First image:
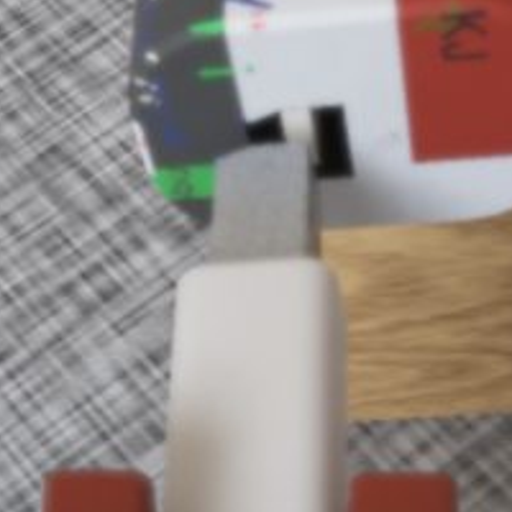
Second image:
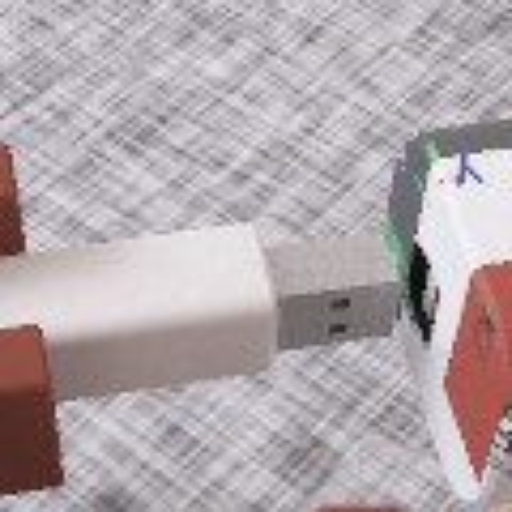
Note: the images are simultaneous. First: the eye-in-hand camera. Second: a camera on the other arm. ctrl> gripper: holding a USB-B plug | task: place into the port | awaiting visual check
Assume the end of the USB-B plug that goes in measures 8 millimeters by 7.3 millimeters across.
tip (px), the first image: [269, 177]
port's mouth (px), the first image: [299, 145]
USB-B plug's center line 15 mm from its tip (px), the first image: [263, 334]
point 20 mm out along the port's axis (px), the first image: [296, 356]
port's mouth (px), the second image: [422, 291]
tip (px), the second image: [388, 279]
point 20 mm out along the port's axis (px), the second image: [213, 323]
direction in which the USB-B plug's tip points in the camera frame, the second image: [0.98, -0.15, 0.08]
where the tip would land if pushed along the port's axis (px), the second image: [414, 275]
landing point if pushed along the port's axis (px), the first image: [269, 152]
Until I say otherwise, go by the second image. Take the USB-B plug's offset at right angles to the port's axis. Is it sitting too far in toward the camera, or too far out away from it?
Too far out away from it
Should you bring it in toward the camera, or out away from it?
In toward the camera
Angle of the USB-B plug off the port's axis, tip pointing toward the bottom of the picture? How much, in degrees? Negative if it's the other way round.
0
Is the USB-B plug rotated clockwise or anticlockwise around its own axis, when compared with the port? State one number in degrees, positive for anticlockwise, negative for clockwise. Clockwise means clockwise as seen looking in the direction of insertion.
1
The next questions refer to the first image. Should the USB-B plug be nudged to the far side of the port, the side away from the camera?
No
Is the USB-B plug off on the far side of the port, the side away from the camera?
Yes
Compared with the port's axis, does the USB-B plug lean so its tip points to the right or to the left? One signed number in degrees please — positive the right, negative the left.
0
